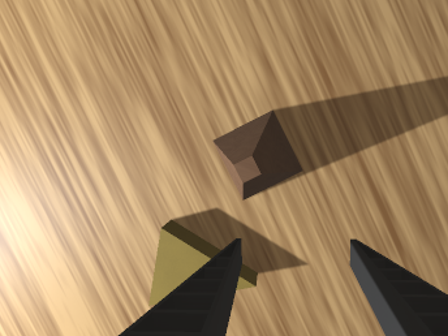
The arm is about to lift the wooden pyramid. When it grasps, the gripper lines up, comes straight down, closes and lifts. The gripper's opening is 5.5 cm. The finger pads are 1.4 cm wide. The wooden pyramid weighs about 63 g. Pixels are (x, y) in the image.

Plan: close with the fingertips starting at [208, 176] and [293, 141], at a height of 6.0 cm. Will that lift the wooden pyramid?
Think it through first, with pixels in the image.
Way in: clear.
The fingers overlap it by 3.1 cm from their tips.
Width at the pads: 2.5 cm
Once gripped, the pads press on it about 15° from head-on.
Weight: about 63 g
Center of mass: [255, 158], 0.3 cm horizontally from the middle of where it's gripped
The pads can hold that.
Answer: Yes.
